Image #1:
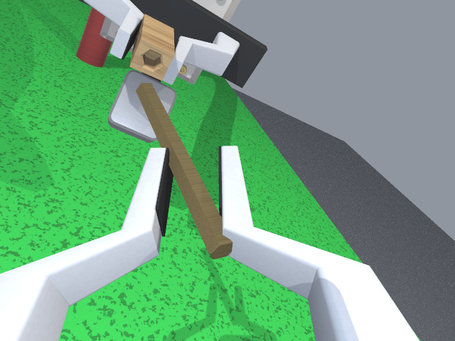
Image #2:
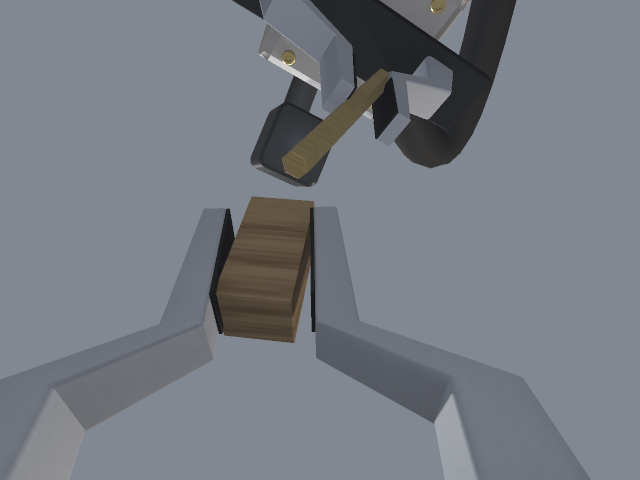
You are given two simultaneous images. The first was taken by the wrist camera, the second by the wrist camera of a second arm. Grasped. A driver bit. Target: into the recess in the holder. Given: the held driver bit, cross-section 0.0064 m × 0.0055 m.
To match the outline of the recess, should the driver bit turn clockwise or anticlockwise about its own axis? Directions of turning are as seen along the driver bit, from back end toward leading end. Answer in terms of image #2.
clockwise
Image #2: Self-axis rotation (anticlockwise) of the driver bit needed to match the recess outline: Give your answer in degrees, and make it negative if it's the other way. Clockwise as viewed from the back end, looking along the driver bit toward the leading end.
-16.2
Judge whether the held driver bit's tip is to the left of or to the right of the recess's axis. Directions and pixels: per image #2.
left
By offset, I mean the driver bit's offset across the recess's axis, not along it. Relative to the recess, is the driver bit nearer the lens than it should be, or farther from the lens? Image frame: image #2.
Nearer
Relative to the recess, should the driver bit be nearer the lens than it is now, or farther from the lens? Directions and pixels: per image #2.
Farther
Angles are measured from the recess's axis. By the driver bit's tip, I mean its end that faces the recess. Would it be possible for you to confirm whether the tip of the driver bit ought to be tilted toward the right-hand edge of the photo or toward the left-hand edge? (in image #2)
It ought to be tilted toward the right-hand edge.
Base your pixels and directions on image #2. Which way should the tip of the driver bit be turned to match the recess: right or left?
Right
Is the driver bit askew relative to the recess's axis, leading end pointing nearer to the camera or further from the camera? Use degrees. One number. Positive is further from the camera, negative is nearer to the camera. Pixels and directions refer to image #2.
-1.8
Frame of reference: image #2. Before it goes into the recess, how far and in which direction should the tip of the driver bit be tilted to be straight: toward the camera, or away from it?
1.8° away from the camera
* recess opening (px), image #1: (152, 60)
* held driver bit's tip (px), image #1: (145, 90)
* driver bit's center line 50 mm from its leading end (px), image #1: (200, 202)
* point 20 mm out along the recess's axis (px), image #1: (149, 91)
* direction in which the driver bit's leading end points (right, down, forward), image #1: [-0.40, -0.66, 0.63]
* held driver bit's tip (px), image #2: (294, 165)
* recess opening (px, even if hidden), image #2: (284, 220)
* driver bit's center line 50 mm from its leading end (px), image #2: (369, 92)
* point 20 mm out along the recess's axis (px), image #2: (300, 163)
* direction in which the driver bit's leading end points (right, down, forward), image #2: [-0.39, 0.54, -0.75]
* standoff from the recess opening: 12.1 mm
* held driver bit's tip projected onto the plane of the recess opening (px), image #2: (283, 201)
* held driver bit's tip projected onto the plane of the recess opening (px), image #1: (147, 72)
